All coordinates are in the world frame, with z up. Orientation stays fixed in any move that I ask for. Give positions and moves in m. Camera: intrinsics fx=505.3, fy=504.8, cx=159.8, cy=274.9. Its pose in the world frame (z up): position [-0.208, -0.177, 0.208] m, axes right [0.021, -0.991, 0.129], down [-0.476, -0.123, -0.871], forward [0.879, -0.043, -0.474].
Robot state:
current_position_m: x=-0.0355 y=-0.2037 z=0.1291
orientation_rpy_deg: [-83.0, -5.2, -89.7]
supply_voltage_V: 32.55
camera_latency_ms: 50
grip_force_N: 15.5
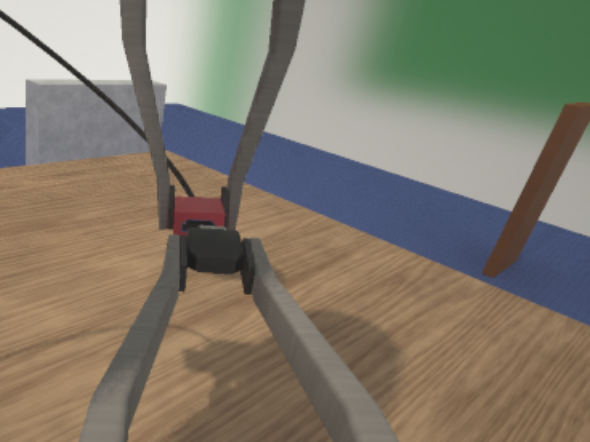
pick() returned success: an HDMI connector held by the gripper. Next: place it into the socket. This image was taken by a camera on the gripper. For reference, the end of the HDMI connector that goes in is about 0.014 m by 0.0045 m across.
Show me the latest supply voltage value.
32.55 V
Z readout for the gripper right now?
0.1291
